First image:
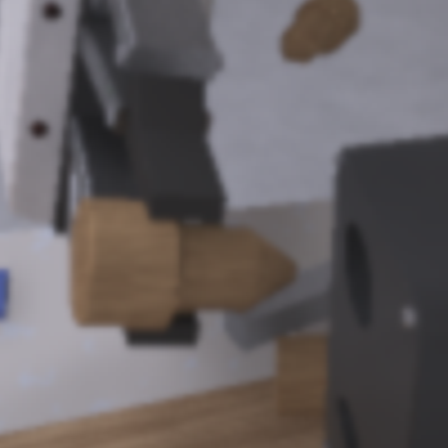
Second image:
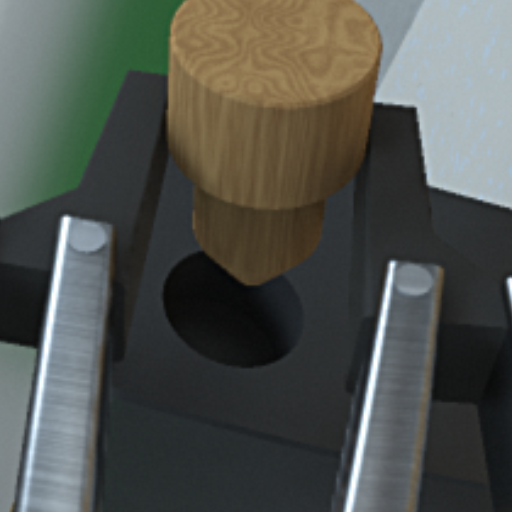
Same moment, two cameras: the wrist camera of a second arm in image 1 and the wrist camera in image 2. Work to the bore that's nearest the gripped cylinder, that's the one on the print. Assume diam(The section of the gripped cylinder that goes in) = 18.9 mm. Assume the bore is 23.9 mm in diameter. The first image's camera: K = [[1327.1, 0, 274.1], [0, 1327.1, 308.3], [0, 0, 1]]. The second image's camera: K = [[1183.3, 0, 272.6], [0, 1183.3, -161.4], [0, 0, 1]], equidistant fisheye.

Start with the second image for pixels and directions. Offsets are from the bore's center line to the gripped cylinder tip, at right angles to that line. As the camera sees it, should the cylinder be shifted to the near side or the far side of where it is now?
the far side
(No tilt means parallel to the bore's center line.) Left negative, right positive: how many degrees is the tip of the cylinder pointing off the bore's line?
13°
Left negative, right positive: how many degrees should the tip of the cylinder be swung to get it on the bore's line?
-13°
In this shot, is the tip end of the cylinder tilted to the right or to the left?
It's tilted to the right.
